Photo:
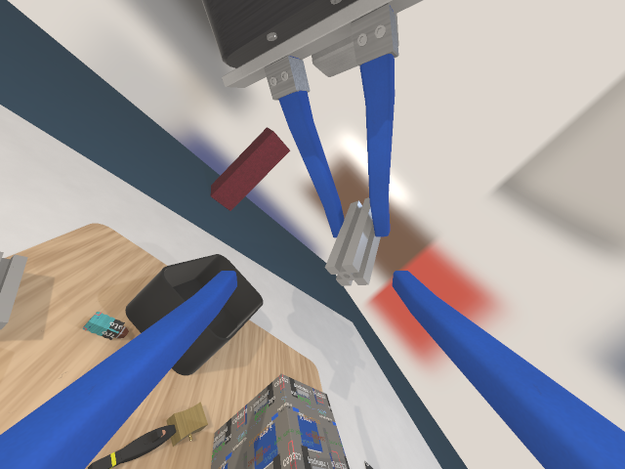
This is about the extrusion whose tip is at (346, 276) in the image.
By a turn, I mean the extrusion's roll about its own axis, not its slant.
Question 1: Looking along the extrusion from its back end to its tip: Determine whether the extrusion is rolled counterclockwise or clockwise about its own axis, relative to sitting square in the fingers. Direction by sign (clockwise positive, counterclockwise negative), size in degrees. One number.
14
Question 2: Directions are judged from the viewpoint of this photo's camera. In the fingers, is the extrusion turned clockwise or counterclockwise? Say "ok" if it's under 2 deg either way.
counterclockwise
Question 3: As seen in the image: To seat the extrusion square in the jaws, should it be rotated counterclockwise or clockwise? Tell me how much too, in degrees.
clockwise, 14 deg
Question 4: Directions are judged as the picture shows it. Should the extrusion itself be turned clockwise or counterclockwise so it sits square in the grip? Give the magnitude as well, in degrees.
clockwise, 14 deg
